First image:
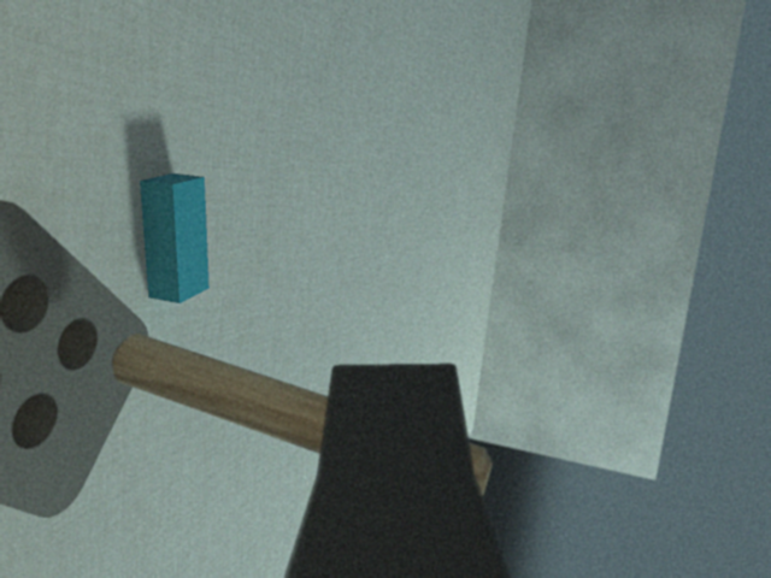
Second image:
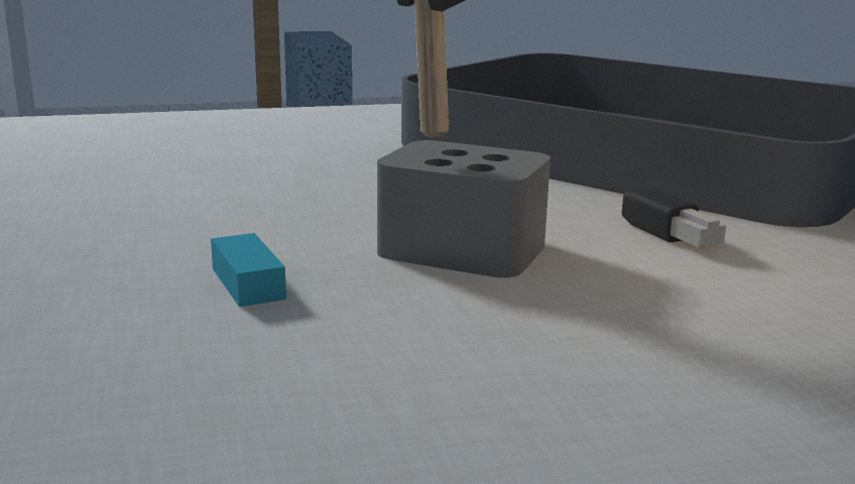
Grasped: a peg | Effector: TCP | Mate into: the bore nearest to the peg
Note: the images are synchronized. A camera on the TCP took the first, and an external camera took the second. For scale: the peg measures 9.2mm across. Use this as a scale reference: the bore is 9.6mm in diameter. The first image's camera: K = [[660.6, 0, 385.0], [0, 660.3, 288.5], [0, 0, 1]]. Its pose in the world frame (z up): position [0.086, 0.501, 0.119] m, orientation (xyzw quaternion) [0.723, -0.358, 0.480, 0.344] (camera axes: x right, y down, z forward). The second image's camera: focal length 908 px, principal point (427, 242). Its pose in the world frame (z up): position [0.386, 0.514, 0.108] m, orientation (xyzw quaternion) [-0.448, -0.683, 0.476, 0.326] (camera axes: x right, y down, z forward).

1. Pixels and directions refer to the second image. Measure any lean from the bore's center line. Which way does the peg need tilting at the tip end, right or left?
Left
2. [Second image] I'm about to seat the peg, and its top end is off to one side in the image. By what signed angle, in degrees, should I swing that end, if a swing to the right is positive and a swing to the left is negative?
4°
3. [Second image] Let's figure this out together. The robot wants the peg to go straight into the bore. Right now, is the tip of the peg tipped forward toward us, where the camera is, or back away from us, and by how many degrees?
Forward toward us, 6 degrees.
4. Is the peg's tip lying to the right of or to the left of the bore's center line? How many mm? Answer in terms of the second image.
Left, 1 mm
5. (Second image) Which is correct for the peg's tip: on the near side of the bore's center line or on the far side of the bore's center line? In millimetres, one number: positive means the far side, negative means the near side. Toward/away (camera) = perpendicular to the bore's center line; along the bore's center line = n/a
0
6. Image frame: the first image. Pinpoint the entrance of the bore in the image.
(78, 344)
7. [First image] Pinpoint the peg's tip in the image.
(123, 355)
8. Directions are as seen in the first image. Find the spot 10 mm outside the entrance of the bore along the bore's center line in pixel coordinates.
(123, 354)
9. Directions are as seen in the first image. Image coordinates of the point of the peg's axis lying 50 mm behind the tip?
(383, 445)
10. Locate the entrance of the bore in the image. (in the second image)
(438, 162)
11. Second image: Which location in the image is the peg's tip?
(435, 135)
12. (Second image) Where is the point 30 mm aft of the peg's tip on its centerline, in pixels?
(430, 42)
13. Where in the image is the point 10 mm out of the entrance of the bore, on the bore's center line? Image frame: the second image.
(439, 132)
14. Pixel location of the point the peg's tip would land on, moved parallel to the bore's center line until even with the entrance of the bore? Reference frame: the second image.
(434, 162)
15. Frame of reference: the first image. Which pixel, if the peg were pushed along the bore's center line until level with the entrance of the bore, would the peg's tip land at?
(83, 346)
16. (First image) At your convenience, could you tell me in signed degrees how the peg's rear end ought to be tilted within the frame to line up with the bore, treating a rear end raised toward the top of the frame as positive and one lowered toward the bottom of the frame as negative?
+6°
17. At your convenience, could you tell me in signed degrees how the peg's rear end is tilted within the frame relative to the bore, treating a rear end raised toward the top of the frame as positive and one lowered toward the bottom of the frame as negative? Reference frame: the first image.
-6°
